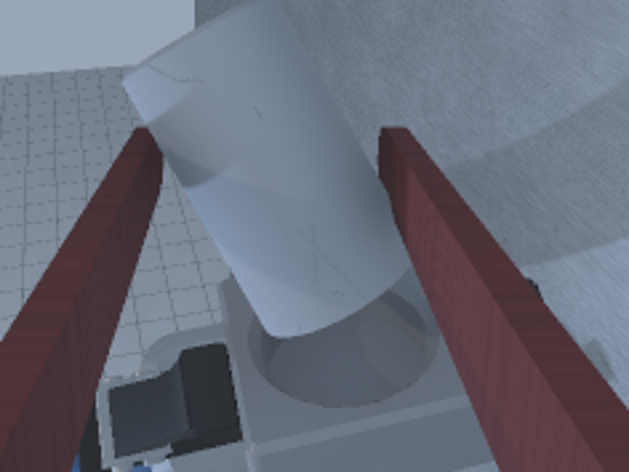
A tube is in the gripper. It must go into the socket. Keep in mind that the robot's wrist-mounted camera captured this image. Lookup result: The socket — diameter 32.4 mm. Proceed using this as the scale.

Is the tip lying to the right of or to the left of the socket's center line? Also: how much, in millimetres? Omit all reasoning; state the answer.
right, 0.5 mm
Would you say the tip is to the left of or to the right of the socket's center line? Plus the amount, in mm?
right, 0.5 mm
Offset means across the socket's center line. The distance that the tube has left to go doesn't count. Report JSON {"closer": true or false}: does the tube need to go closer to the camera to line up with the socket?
{"closer": false}
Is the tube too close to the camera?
Yes.
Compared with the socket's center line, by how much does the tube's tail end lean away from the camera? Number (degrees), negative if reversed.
19.2
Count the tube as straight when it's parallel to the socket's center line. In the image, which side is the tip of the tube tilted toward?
Right
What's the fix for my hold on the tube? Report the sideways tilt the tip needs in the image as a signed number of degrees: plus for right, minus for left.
-23.3°
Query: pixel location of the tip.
[339, 283]
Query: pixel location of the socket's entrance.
[341, 329]
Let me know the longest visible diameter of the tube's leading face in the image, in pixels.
174 px
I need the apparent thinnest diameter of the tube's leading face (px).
59 px
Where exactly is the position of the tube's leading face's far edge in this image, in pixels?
[345, 250]
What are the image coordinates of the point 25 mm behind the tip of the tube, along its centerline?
[270, 164]
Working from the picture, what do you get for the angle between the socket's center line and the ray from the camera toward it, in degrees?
46.9 degrees
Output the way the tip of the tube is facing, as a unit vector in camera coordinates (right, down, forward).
[0.50, 0.87, 0.04]
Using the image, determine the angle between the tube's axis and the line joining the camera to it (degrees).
71.2 degrees
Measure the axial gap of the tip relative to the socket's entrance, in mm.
12.8 mm
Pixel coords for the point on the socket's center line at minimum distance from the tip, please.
[335, 275]
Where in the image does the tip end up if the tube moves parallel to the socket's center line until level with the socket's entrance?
[345, 337]
